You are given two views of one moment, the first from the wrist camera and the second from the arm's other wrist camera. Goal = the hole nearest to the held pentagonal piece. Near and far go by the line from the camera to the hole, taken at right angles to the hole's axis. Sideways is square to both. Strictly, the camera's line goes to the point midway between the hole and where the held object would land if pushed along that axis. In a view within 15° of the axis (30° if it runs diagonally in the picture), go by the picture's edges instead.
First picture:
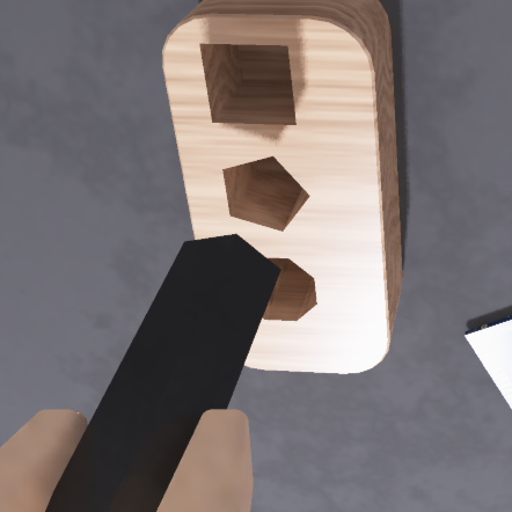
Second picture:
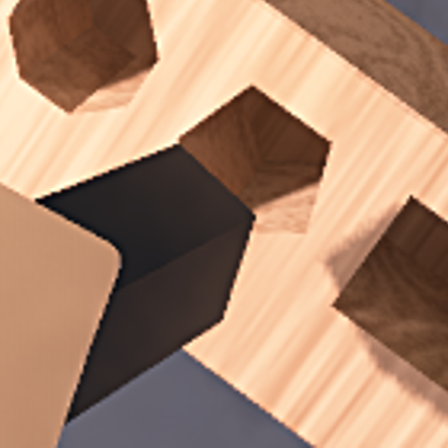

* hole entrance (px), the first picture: (263, 194)
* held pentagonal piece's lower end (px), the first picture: (231, 265)
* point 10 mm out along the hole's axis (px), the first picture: (249, 222)
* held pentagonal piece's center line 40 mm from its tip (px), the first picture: (135, 477)
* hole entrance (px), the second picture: (255, 165)
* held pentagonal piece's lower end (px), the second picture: (175, 238)
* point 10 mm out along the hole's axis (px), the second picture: (225, 202)
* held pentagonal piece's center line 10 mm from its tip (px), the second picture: (123, 264)
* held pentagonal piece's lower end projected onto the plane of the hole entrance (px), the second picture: (243, 155)
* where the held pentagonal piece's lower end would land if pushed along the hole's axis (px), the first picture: (264, 201)

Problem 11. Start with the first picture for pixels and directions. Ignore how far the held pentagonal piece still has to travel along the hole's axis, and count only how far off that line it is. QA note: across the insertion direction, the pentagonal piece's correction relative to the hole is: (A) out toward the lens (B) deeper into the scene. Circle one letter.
A

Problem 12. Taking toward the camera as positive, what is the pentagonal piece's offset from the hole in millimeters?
-2 mm

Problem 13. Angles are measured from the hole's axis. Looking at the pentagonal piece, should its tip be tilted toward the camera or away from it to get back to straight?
away

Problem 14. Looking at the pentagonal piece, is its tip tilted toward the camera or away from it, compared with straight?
toward

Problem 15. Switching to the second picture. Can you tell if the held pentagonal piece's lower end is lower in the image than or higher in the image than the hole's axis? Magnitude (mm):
higher, 1 mm

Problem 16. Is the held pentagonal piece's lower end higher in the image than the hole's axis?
yes
